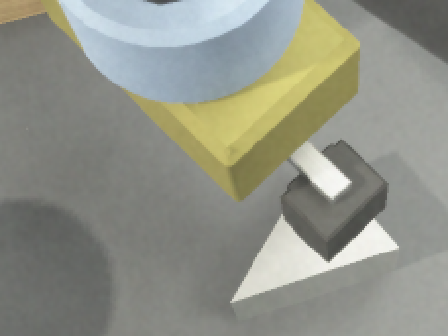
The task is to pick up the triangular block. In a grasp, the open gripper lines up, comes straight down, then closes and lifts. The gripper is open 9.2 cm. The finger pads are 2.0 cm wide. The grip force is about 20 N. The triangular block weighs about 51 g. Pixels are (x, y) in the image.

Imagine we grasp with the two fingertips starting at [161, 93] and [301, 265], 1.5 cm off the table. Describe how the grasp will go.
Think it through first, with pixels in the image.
Way in: a finger hits the triangular block at [281, 268].
Answer: A finger hits the triangular block on the way in.
